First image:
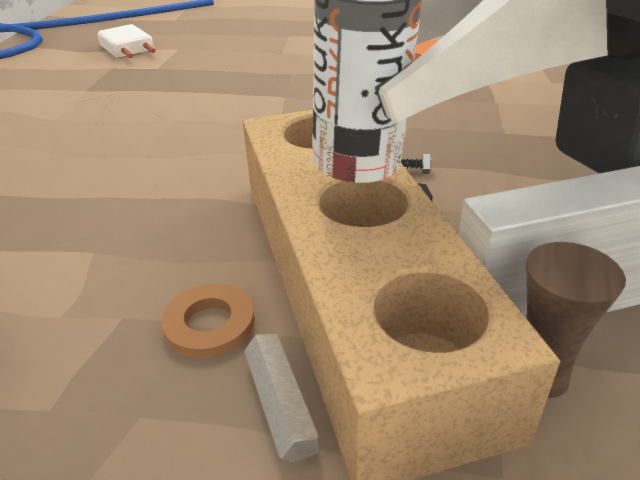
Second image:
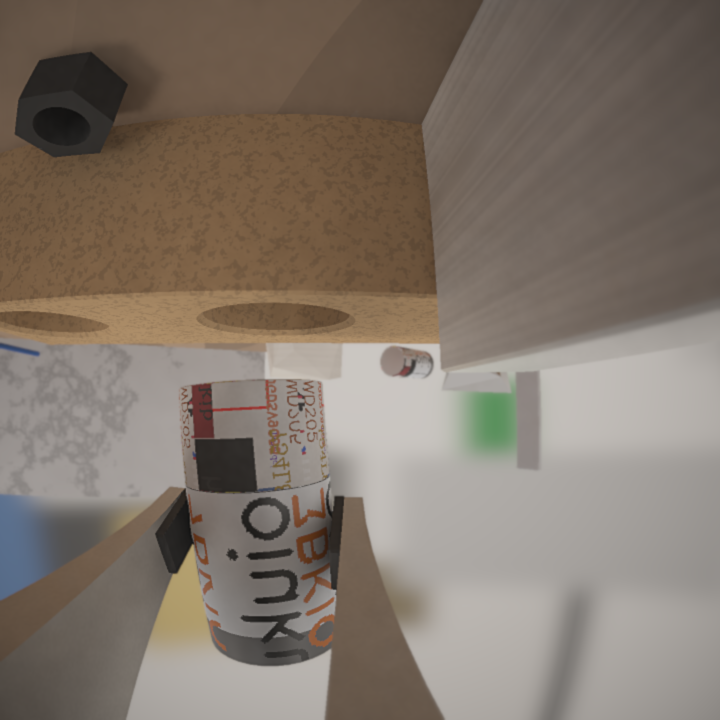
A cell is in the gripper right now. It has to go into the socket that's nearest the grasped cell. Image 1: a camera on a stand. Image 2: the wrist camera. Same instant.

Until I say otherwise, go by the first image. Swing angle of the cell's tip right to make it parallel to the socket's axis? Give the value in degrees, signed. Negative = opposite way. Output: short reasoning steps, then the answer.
Tip at (356, 158)
50 mm back along its center line: (366, 22)
If it were straight, that would be at (358, 20)
The difference has a component of 8.2 px right
At about 3.16 px/mm, that's 8.2 / 3.16 = 2.6 mm
Its rear end leans asin(2.6 / 50) = 3° that way, so its tip points left
=> 3
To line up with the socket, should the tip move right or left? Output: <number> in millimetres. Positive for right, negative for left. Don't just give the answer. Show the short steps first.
Tip at (356, 158), socket at (363, 198)
Gap along the axis ≈ 14.5 mm
Pushed straight in, it lands at (356, 191)
Its miss has a component of 7.3 px left
Scale that way ≈ 2.61 px/mm
Offset = 7.3 / 2.61 = 2.8 mm
=> 2.8
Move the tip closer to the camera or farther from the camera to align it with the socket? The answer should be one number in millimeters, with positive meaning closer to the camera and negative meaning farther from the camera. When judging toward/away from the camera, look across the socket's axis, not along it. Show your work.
The first image: tip at (356, 158), socket at (363, 198)
The second image: tip at (250, 385), socket at (275, 322)
Let g be the gap along the axis, d the offset away from the first image's camera, and s the offset to the right in the first image
s ≈ -2.8 mm
In the first image it looks 14.9 mm out along the axis: 0.84 g + 0.55 d = 14.9
In the second image it looks -5.7 mm across the axis (right is positive): -0.96 d + 0.28 s = -5.7
Solving: g = 14.4 mm, d = 5.1 mm
=> 5.1
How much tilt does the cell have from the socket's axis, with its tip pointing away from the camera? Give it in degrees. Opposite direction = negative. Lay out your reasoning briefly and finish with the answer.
If it were straight, the cell would be seen about 61° from end-on
It's seen about 58° from end-on
Its rear end leans 61 - 58 = 3° closer to the camera, so its tip points farther from the camera
=> 3
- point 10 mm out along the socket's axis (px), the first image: (363, 176)
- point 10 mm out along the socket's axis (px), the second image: (275, 365)
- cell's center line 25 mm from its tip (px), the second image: (259, 494)
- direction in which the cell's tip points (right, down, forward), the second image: [-0.08, -0.99, 0.13]
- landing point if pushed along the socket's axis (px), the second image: (251, 323)
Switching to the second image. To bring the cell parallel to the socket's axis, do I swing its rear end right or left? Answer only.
left
